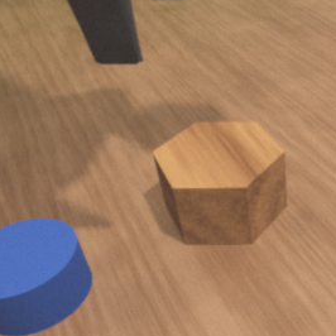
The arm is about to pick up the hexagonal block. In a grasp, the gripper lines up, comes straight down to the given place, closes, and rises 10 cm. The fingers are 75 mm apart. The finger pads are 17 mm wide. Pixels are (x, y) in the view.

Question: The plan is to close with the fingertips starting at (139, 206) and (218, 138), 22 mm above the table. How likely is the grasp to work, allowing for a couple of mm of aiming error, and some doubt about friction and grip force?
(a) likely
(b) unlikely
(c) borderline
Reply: c
